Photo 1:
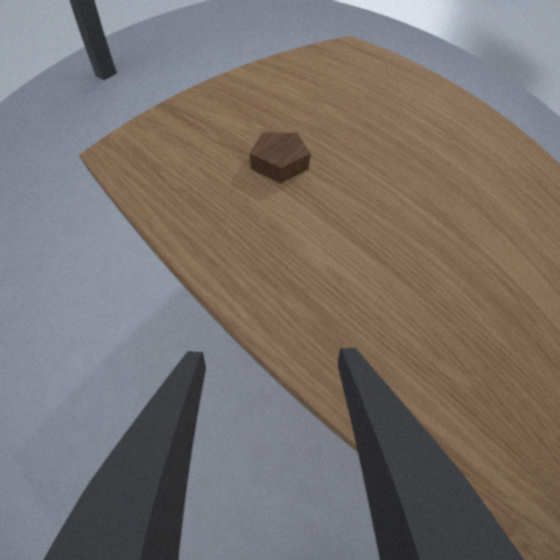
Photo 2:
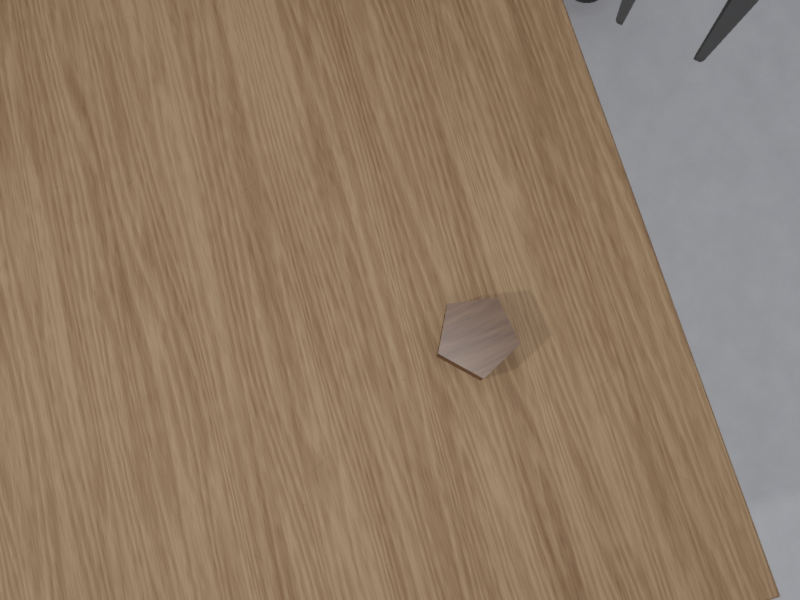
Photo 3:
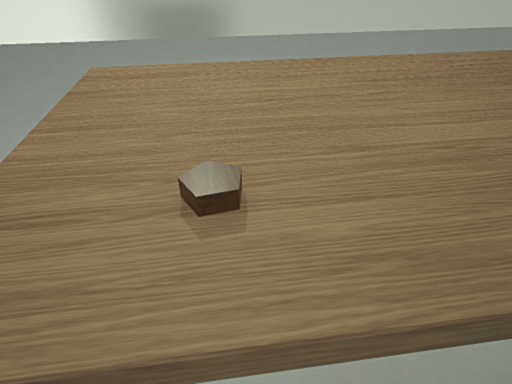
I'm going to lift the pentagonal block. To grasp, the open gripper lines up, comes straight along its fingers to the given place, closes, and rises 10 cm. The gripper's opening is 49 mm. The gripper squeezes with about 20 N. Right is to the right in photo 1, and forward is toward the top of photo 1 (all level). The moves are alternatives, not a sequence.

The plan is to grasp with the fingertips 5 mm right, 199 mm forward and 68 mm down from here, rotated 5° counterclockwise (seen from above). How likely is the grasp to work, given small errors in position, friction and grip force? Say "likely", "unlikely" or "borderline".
unlikely

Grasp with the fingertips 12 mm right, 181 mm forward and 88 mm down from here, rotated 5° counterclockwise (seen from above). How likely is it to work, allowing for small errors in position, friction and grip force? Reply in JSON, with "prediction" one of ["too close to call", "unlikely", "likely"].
{"prediction": "unlikely"}

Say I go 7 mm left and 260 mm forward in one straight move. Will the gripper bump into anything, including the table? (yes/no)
no
